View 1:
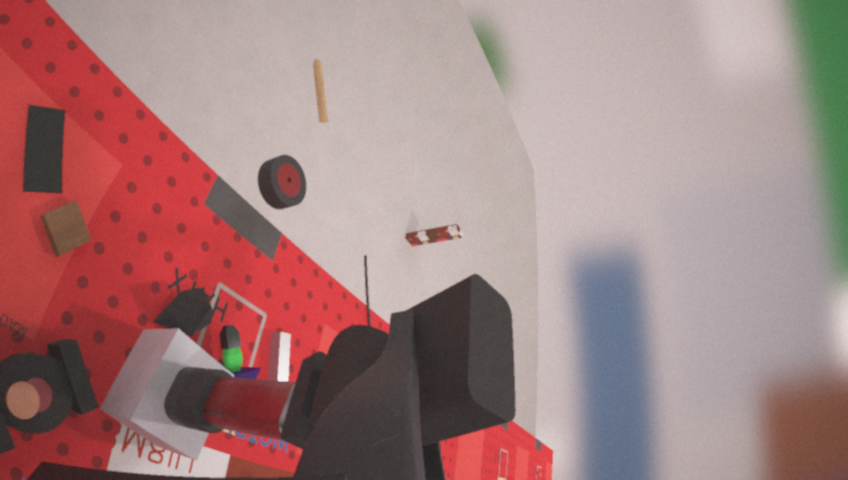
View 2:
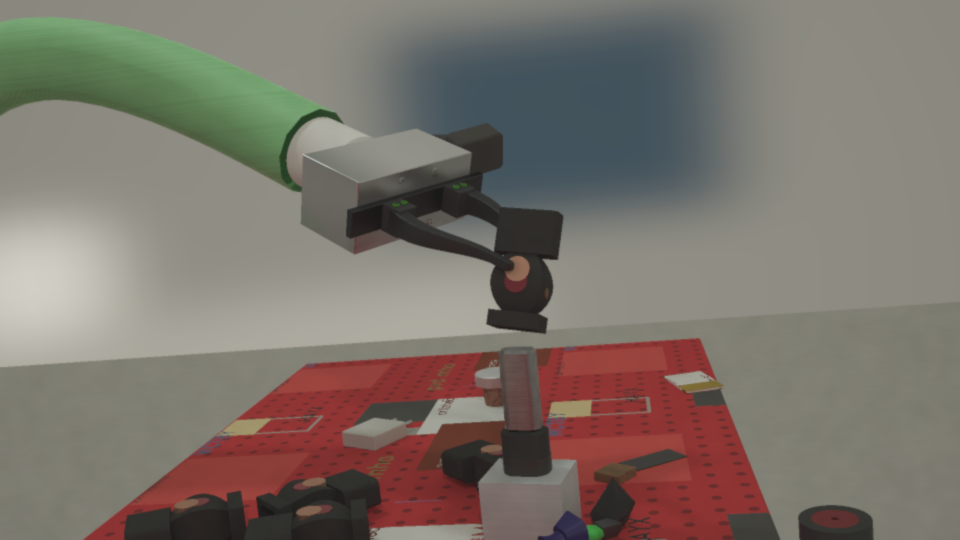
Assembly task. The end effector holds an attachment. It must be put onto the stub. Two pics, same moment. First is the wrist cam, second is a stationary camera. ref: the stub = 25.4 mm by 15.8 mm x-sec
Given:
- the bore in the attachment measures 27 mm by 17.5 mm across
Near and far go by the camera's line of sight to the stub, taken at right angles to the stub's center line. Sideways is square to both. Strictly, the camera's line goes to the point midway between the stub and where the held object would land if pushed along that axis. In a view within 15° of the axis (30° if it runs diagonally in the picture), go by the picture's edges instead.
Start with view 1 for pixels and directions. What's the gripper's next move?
Swing the attachment's back end 14° toward the bottom of the picture and 15° away from the viewer, pivoting on its leading end. Move the attachment 1.3 mm toward the bottom of the picture and 3.6 mm away from the viewer. Then guide it straight on.
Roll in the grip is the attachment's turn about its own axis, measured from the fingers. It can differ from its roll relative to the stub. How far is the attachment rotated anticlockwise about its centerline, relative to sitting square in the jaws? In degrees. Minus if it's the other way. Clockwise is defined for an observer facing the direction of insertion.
25
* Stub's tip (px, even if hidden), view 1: (300, 412)
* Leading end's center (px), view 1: (318, 410)
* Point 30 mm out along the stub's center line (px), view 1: (361, 417)
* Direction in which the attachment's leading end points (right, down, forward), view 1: [-0.72, 0.46, 0.51]
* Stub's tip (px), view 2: (516, 348)
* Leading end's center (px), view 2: (516, 329)
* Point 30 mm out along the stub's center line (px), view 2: (512, 304)
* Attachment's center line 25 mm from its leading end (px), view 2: (521, 292)
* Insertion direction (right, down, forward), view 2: [0.10, 0.99, 0.14]
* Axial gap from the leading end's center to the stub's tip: 12.4 mm
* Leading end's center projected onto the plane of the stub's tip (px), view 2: (517, 347)
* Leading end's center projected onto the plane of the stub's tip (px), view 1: (295, 408)
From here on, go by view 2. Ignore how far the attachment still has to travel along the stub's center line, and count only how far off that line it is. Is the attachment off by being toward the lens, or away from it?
Away from the lens, 3.7 mm.
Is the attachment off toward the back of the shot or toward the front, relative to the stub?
Toward the back
